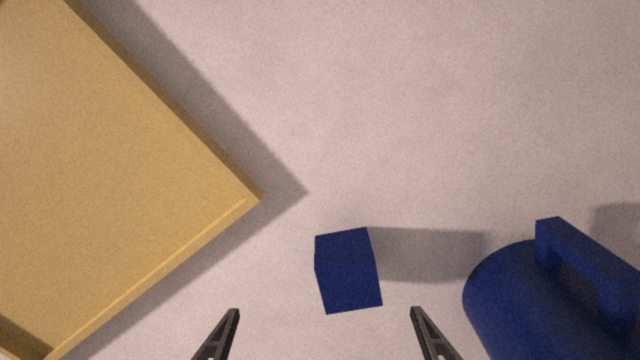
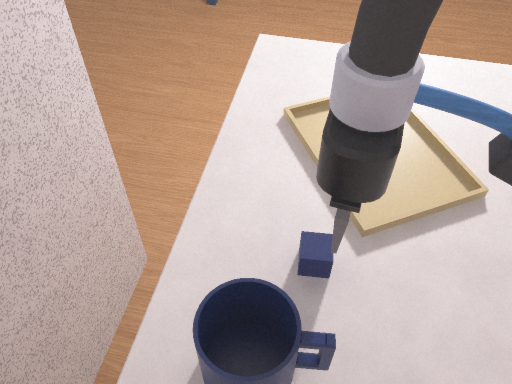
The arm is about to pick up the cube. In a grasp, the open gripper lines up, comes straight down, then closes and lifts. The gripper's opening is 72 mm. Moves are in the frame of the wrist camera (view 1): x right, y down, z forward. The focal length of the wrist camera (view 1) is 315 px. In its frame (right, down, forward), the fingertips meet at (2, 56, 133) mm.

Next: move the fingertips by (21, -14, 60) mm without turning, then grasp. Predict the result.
It's held firmly, and lifts cleanly.
